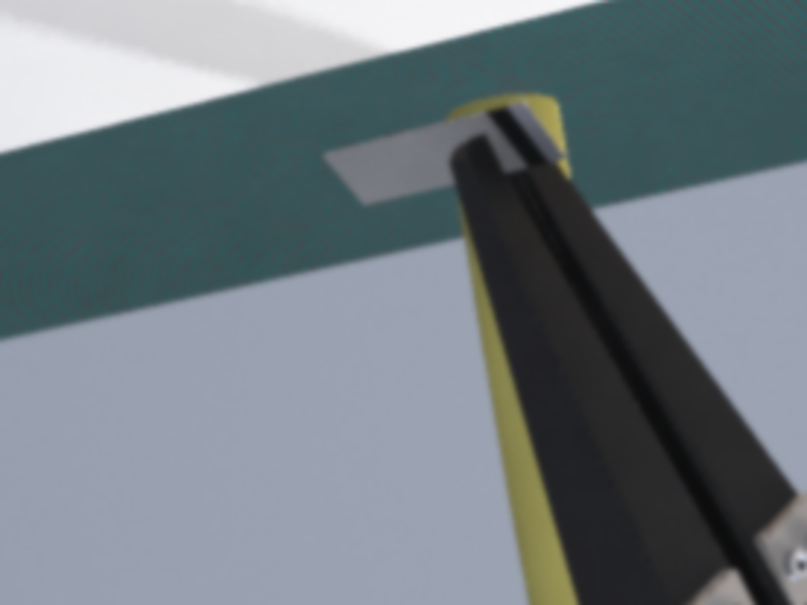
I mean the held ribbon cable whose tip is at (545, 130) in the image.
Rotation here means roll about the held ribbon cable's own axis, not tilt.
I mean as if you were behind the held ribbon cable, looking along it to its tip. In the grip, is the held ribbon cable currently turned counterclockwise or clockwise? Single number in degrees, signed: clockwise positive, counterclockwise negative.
16
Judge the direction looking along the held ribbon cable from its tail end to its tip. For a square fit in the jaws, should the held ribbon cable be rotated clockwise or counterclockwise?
Counterclockwise
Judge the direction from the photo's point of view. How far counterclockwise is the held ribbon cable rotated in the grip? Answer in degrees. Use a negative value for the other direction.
16
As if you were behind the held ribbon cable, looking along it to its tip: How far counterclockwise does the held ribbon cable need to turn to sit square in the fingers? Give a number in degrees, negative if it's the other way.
16
